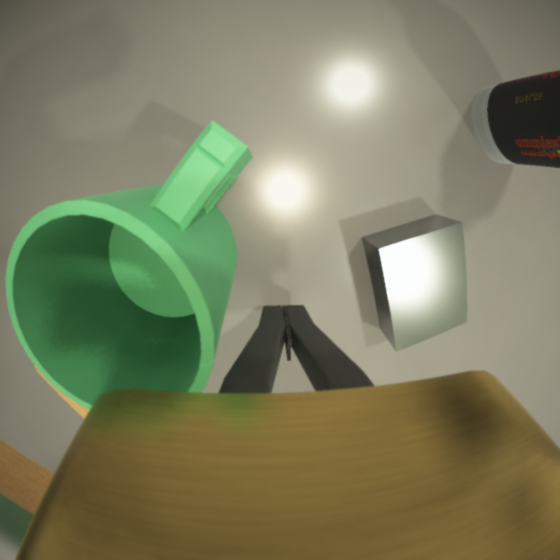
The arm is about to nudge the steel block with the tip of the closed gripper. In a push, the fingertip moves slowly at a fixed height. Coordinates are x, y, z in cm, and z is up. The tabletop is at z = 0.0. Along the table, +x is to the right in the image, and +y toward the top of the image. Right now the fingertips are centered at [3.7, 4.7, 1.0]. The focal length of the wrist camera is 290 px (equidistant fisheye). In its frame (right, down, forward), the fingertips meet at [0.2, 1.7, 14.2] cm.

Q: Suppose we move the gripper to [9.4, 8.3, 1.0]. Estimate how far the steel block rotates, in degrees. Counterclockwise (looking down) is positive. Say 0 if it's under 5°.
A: -39

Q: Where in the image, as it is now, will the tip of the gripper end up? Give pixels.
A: [399, 243]

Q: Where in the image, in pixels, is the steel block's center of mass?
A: [419, 281]

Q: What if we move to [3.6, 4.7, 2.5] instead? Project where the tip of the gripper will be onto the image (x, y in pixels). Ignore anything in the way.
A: [284, 330]

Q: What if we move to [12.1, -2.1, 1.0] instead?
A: [408, 397]

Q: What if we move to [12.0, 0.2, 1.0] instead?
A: [415, 371]

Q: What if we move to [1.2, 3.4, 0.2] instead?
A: [236, 329]
